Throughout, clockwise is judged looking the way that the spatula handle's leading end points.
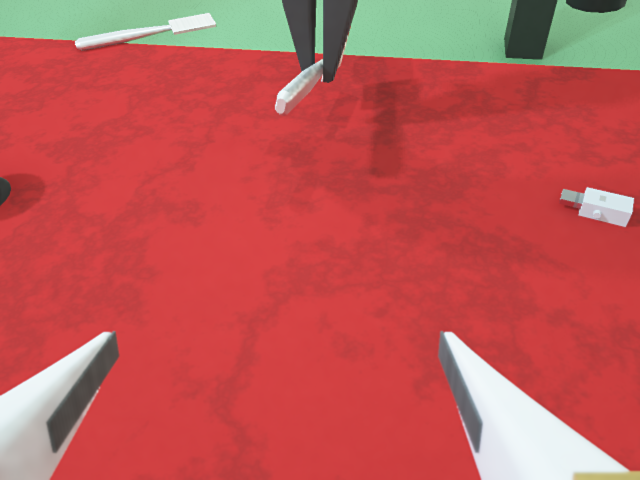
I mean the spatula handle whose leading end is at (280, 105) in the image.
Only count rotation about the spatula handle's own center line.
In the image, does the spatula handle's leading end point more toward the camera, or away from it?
Toward

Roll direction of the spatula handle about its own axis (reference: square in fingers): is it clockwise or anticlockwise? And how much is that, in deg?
Anticlockwise, 14.6°
